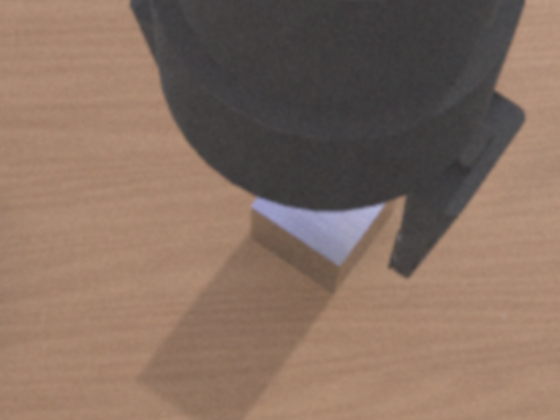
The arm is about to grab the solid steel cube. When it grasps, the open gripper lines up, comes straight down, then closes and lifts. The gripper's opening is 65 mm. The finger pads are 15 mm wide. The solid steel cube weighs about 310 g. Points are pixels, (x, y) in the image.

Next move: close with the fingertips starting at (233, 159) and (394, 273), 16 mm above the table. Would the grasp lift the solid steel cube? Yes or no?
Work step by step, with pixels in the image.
Way in: clear.
The fingers overlap it by 18 mm from their tips.
Width at the pads: 33 mm
Once gripped, the pads press on it head-on.
Weight: about 310 g
Center of mass: (323, 210), 3 mm horizontally from the middle of where it's gripped
The pads can hold that.
Answer: Yes
